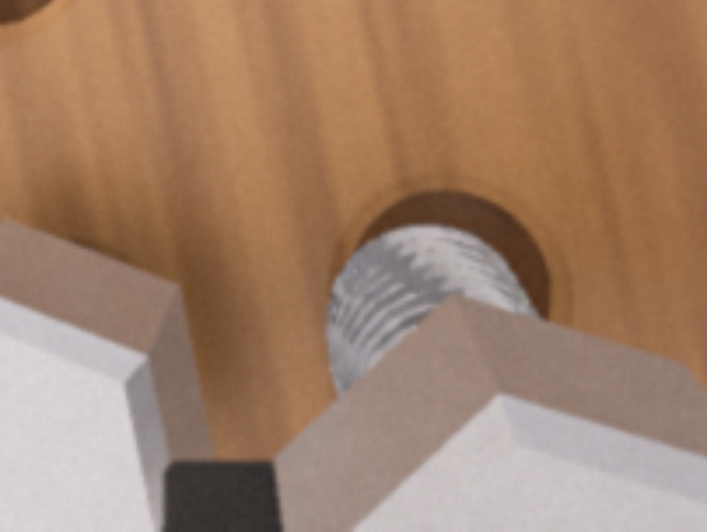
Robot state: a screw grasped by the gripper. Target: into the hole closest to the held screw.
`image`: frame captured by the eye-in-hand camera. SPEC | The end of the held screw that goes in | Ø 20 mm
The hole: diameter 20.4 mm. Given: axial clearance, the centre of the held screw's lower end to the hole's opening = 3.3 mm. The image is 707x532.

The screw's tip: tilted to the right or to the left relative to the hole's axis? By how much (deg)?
10° left

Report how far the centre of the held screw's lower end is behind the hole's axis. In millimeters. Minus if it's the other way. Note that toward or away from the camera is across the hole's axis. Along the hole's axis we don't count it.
1.4

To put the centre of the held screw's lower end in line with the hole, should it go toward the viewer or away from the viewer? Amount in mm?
1.4 mm toward
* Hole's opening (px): (449, 294)
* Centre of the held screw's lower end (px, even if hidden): (423, 320)
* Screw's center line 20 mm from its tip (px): (460, 414)
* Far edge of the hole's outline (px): (449, 396)
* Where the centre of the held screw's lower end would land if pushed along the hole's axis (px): (423, 307)
